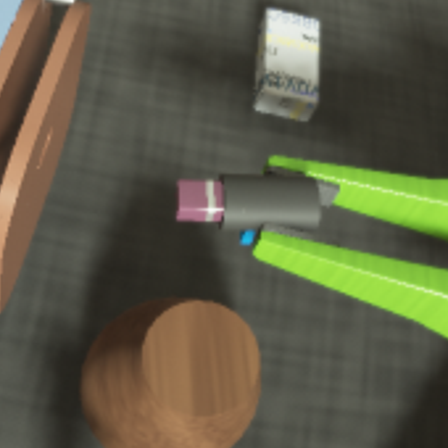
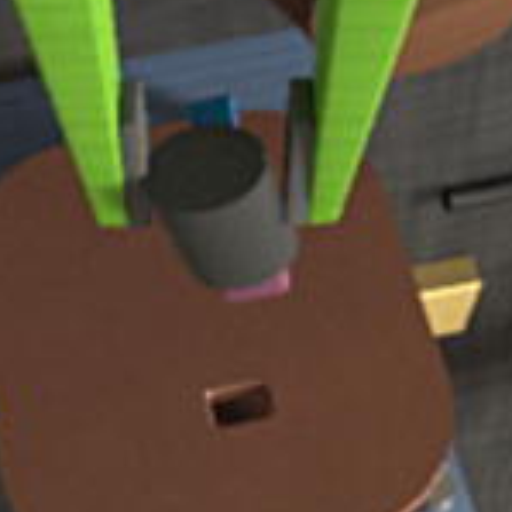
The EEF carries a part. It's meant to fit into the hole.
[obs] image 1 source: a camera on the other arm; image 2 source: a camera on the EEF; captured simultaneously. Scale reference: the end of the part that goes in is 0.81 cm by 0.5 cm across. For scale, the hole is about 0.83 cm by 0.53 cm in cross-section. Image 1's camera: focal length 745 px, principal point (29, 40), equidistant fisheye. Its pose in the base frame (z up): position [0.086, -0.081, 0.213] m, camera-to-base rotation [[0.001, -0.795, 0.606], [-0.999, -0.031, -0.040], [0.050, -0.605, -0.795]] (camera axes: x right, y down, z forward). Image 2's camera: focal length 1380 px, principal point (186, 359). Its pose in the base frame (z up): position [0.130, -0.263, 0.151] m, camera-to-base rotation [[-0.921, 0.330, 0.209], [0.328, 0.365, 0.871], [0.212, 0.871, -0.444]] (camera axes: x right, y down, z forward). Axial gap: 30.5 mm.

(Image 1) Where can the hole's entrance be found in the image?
(45, 147)
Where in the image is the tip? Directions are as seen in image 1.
(177, 199)
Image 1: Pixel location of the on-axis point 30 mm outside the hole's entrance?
(178, 187)
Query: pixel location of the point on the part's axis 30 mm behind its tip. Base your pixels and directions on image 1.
(311, 203)
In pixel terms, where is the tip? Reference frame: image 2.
(254, 279)
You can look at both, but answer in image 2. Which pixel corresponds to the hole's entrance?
(240, 404)
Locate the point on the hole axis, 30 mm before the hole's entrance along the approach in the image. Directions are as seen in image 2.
(242, 298)
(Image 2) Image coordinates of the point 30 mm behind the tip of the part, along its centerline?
(203, 170)
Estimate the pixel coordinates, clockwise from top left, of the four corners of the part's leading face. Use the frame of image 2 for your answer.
(220, 267), (282, 255), (288, 291), (225, 303)
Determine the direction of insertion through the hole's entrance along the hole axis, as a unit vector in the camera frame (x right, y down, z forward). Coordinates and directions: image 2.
[0.03, 0.45, 0.89]
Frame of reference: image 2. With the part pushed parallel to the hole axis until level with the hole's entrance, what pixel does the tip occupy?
(250, 389)
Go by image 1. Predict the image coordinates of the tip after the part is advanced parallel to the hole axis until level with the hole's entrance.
(42, 159)
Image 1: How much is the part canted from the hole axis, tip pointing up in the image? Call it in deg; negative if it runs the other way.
-14
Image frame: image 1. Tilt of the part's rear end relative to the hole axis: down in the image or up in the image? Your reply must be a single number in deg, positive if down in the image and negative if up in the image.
-14
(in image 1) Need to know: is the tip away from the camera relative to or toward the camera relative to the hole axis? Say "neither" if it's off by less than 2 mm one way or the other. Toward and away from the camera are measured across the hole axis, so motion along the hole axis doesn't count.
neither
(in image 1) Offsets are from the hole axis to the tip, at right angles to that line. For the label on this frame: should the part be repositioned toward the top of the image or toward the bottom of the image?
Top
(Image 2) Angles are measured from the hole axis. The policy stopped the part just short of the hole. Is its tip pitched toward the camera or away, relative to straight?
Its tip is pitched away from the camera.
